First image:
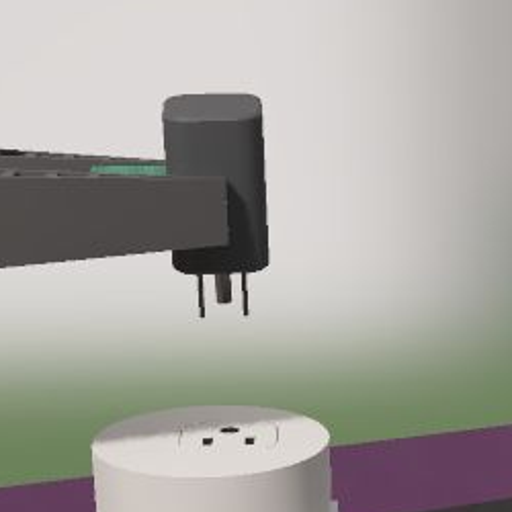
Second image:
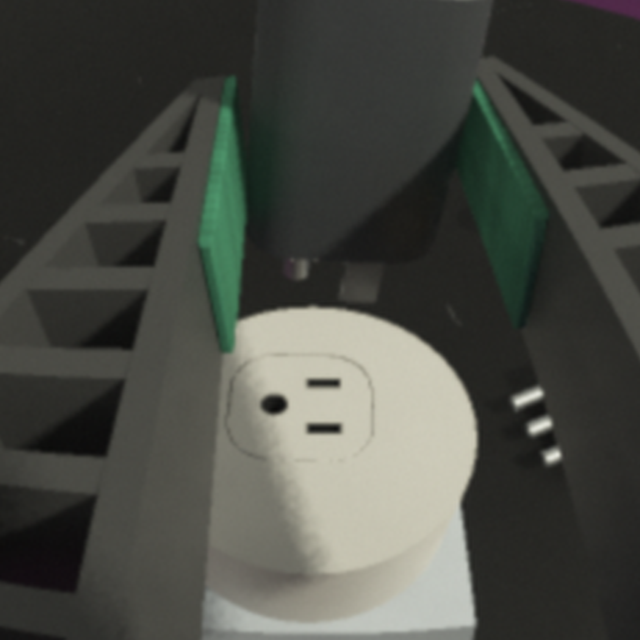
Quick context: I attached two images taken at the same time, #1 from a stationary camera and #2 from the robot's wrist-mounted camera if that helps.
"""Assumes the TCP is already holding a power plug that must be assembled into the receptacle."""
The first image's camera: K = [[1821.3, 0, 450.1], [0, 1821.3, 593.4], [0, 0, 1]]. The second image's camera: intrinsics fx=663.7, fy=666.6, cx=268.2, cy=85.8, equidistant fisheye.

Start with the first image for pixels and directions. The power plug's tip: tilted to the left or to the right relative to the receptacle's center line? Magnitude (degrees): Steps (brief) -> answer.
Tip at x=224, y=308
50 mm back along its center line: x=214, y=139
If it were straight, that would be at x=216, y=136
The difference has a component of 1.9 px to the left
At about 3.53 px/mm, that's 1.9 / 3.53 = 0.5 mm
Its tail end leans asin(0.5 / 50) = 1° that way, so its tip points to the right
Final answer: Right, 1°
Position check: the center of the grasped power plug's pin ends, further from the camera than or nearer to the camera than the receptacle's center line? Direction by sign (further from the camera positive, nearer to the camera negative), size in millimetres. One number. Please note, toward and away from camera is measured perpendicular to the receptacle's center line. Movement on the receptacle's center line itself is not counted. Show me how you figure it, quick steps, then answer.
The first image: tip at x=224, y=308, receptacle at x=229, y=436
The second image: tip at x=326, y=274, receptacle at x=300, y=404
Let g be the gap along the axis, d the offset away from the first image's camera, and s the offset to the right in the first image
s ≈ 0.4 mm
In the first image it looks 37.7 mm out along the axis: 0.95 g + 0.3 d = 37.7
In the second image it looks 4.3 mm across the axis (right is positive): -1.0 d - 0.04 s = 4.3
Solving: g = 41.0 mm, d = -4.3 mm
Final answer: -4.3
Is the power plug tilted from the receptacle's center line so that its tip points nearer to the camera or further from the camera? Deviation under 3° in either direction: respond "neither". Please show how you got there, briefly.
If it were straight, the power plug would be seen about 76° from end-on
It's seen about 71° from end-on
Its tail end leans 76 - 71 = 5° nearer to the camera, so its tip points further from the camera
Final answer: Further
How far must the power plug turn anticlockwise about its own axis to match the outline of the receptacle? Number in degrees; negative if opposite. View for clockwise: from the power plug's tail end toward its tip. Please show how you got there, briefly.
Across its tip, its midline runs from x=200, y=309 to x=248, y=307
Matched to the receptacle, that would run from x=200, y=309 to x=248, y=308
So it's rolled about 2° anticlockwise
Final answer: -2
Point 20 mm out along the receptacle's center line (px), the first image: x=226, y=373
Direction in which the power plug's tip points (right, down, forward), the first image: [0.00, 0.89, 0.46]
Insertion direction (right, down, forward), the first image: [0.00, 0.92, 0.38]
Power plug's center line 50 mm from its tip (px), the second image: x=366, y=18
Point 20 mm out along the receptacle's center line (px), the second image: x=301, y=349
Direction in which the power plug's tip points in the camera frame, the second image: [-0.07, 0.88, 0.47]
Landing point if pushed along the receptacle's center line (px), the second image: x=319, y=403
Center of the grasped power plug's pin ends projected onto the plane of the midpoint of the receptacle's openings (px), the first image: x=230, y=440
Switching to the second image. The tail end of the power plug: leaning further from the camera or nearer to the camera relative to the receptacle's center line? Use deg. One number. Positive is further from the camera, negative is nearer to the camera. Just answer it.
0
